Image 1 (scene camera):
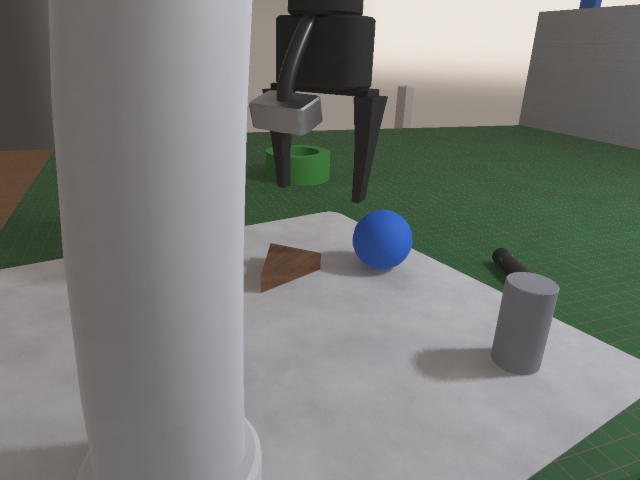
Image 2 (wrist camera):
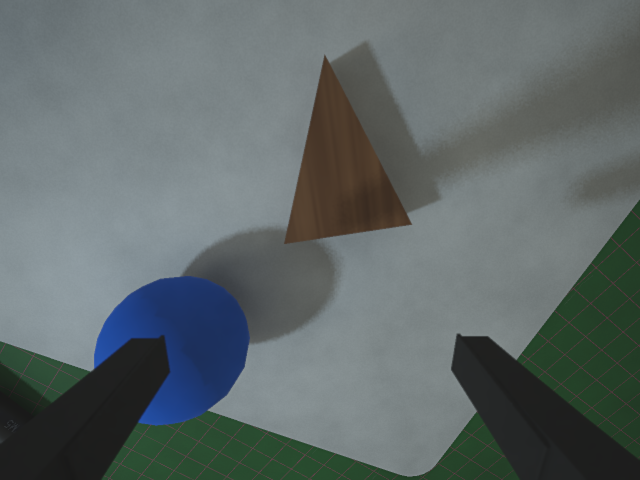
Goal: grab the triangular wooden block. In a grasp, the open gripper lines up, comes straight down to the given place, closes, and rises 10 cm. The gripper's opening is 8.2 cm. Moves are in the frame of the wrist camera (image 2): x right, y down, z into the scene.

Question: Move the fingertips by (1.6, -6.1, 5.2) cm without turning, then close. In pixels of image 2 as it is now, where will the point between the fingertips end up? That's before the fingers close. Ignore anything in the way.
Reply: (350, 178)

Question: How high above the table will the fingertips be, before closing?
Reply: 1.0 cm

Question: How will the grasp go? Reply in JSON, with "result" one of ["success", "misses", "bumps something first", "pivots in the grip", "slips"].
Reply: {"result": "success"}

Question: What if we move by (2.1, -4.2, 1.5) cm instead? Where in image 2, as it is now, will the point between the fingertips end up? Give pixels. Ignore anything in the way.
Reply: (377, 211)

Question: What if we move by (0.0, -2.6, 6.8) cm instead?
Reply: (315, 252)

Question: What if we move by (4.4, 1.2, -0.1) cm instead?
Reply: (465, 396)

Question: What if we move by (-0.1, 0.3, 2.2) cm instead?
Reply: (312, 338)

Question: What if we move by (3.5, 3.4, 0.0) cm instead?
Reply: (433, 469)

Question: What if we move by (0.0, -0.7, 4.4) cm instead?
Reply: (314, 298)

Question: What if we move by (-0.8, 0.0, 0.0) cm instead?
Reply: (283, 352)

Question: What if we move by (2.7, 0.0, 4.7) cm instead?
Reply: (375, 312)
